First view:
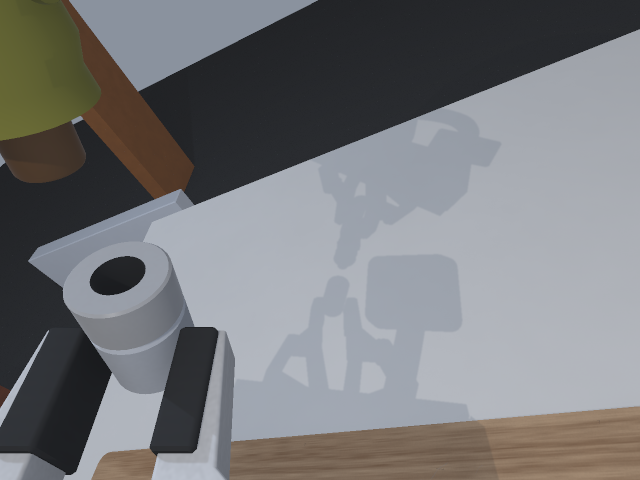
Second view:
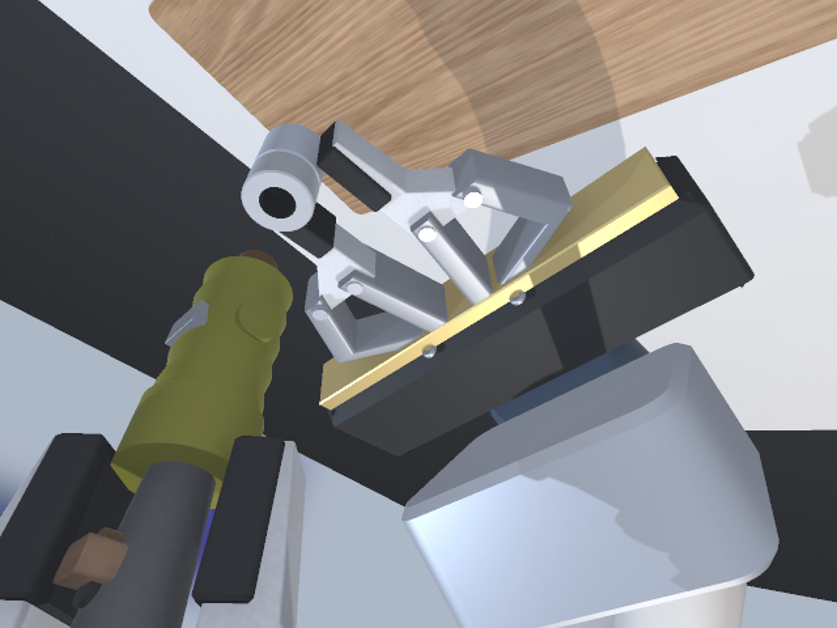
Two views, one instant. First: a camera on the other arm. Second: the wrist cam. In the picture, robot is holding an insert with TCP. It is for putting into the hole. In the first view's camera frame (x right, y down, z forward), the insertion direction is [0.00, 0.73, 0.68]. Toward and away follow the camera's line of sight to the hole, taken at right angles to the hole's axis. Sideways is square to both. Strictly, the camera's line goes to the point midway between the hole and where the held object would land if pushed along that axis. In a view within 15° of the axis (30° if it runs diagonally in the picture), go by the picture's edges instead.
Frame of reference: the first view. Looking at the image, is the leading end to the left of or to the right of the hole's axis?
left

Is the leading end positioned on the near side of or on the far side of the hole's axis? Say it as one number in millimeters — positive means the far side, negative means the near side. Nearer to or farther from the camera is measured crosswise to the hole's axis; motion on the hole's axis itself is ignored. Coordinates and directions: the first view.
0

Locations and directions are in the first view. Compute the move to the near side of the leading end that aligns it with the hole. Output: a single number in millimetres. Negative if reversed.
0

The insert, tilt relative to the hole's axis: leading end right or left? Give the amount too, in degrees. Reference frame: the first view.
0.0°
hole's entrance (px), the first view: (118, 274)
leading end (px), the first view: (51, 164)
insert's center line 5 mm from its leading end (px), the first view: (31, 125)
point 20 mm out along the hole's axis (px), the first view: (62, 162)
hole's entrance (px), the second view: (277, 203)
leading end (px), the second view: (257, 265)
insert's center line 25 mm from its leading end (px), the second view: (222, 363)
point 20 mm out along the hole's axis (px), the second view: (256, 259)
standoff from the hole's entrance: 20 mm
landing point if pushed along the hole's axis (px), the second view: (278, 207)
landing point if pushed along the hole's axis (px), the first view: (111, 278)
